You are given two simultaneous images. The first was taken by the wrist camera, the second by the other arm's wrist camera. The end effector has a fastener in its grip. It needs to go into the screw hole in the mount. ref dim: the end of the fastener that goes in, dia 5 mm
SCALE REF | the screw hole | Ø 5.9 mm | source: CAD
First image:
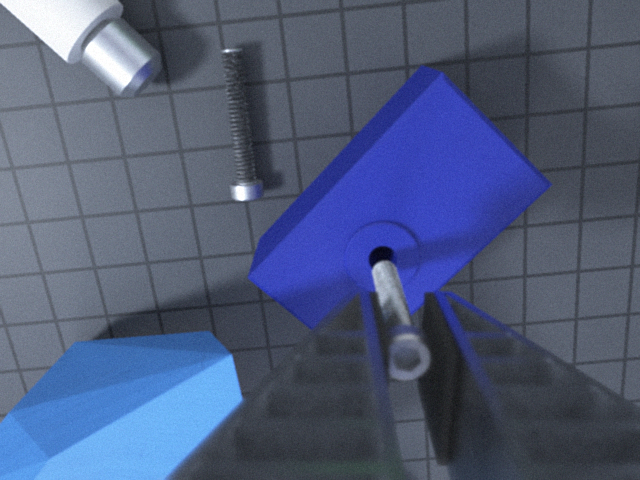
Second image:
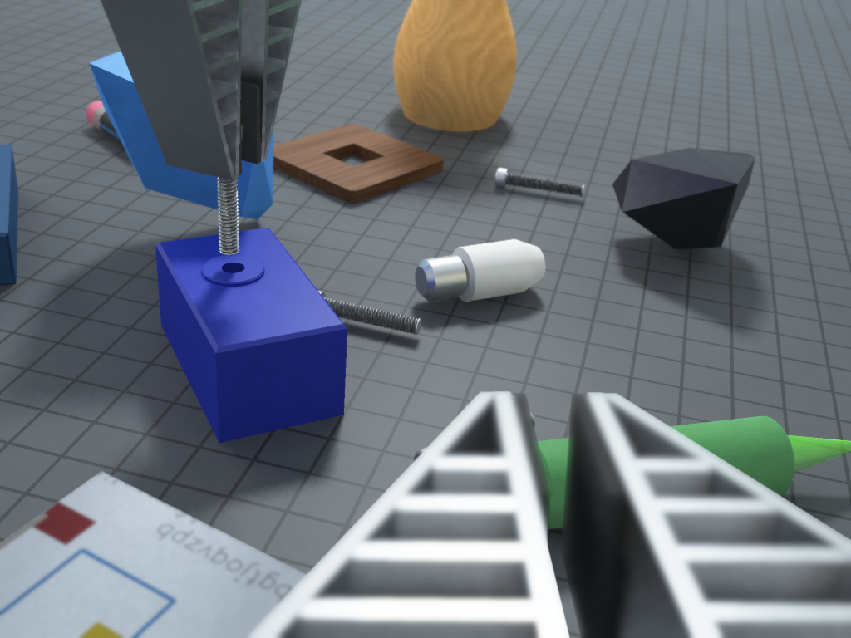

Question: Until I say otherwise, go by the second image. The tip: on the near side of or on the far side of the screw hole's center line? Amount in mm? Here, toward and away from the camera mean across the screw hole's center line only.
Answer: far side, 0.5 mm
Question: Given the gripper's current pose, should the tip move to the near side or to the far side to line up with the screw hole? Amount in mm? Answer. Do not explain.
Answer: near side, 0.5 mm
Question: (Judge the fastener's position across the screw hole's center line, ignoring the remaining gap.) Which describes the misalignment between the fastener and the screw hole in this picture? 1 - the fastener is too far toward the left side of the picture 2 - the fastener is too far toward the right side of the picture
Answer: 1
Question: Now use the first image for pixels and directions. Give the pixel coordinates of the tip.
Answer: (384, 271)
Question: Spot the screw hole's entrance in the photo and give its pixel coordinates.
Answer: (382, 259)
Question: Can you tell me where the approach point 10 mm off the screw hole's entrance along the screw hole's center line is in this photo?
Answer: (387, 278)
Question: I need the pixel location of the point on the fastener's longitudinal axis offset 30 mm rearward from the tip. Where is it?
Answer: (403, 346)
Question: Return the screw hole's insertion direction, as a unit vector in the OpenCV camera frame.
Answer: [0.00, -0.34, 0.94]
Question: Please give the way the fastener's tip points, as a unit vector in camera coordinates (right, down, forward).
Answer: [0.00, -0.34, 0.94]
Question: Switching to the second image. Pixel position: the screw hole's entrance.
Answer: (233, 267)
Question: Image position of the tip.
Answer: (229, 251)
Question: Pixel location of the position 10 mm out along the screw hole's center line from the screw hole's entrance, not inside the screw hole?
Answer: (232, 232)
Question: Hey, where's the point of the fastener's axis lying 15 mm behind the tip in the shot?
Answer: (227, 197)
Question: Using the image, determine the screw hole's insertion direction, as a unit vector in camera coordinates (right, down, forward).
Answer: [-0.08, 0.86, 0.51]
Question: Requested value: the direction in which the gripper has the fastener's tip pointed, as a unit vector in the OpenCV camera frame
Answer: [-0.08, 0.86, 0.51]
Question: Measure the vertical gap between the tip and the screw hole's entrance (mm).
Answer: 4.4 mm
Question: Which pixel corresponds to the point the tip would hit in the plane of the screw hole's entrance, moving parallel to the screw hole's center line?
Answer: (229, 266)
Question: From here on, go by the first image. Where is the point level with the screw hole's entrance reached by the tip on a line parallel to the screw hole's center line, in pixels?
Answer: (382, 263)
